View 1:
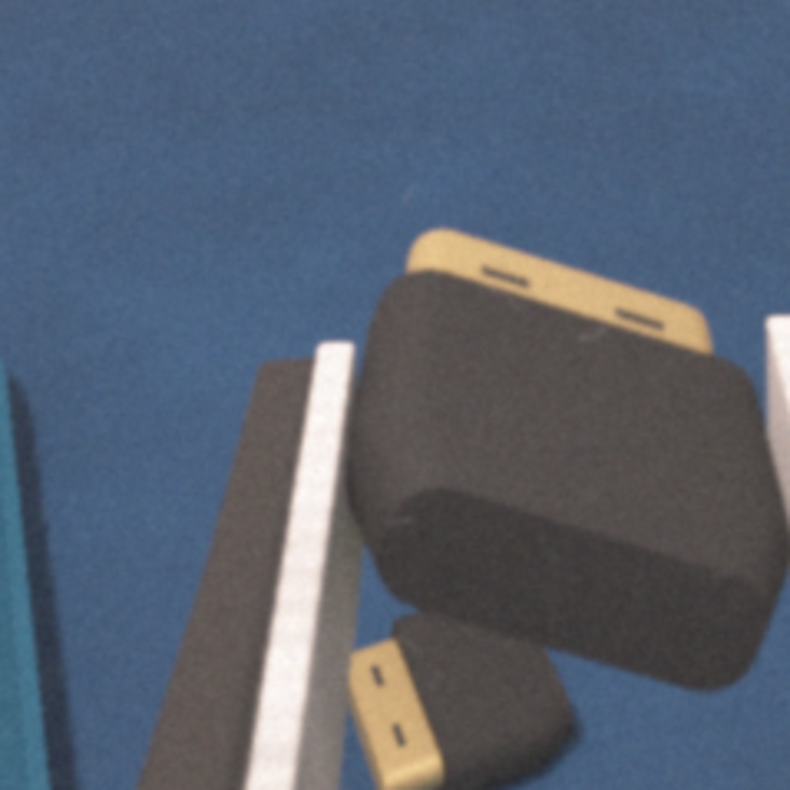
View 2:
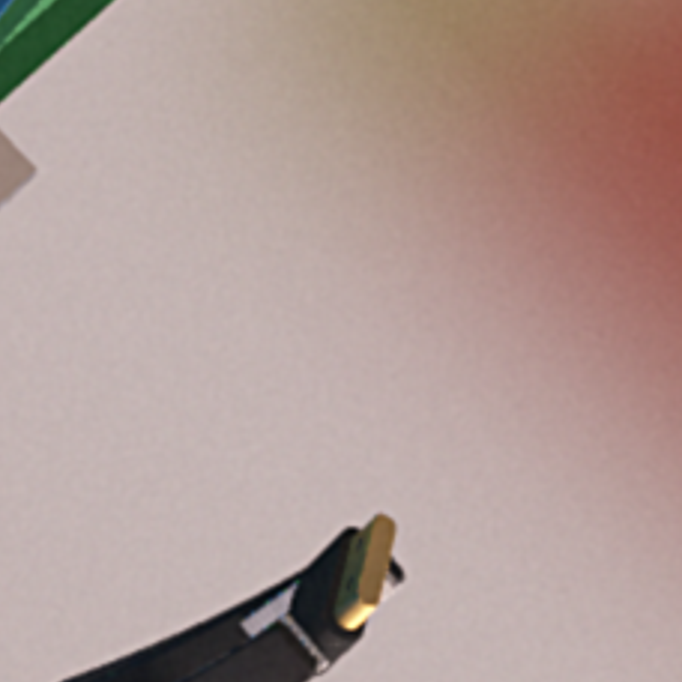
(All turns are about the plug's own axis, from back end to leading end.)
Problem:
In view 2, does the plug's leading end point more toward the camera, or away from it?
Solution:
Toward
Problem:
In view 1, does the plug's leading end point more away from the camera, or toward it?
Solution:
Away
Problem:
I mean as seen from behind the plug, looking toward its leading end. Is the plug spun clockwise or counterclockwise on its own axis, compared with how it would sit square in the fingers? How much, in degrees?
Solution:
Clockwise, 22 deg
